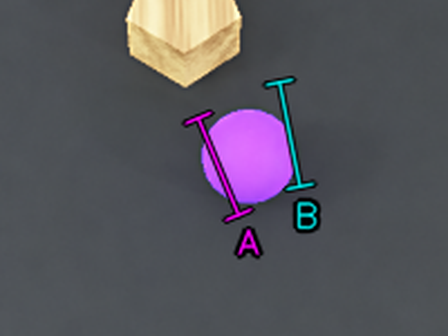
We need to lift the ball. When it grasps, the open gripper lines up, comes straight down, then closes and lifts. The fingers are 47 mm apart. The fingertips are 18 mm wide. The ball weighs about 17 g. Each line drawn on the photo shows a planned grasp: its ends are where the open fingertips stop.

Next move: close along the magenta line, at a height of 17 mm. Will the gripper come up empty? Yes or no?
No
